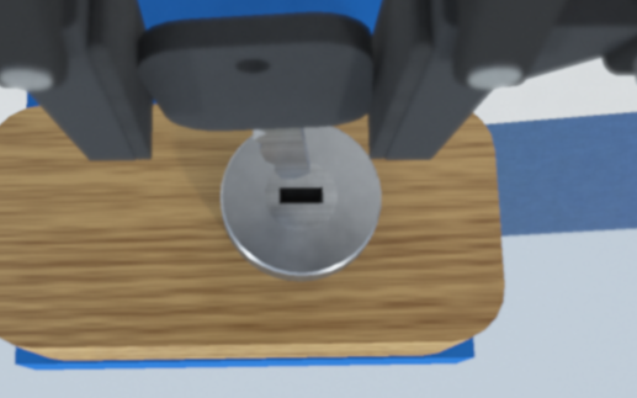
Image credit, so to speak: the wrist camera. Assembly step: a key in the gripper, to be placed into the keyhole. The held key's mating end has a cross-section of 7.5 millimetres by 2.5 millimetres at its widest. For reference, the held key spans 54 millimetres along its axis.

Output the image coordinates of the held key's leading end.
(288, 172)

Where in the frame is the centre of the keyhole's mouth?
(301, 195)

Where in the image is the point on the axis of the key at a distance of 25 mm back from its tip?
(273, 122)

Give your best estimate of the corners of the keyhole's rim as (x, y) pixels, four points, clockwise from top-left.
(278, 187), (322, 187), (323, 203), (279, 204)

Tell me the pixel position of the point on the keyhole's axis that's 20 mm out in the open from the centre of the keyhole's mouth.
(306, 162)

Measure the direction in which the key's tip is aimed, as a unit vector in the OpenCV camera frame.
[0.12, 0.19, 0.97]

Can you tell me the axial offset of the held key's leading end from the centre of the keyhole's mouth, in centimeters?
1.47

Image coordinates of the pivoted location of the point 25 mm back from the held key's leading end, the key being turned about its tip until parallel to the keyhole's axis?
(294, 119)

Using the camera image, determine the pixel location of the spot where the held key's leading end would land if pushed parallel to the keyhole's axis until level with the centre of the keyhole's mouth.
(285, 195)

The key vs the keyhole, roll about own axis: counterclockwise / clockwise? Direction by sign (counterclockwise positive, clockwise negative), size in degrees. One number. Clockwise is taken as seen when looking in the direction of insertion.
-1

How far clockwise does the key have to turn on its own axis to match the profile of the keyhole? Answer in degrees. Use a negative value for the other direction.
-1

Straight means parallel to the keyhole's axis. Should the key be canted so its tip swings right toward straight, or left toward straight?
Left

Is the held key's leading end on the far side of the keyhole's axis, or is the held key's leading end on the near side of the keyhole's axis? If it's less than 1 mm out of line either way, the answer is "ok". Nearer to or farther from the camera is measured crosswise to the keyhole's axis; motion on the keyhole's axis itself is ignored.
ok

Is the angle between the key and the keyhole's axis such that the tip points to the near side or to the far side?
far side
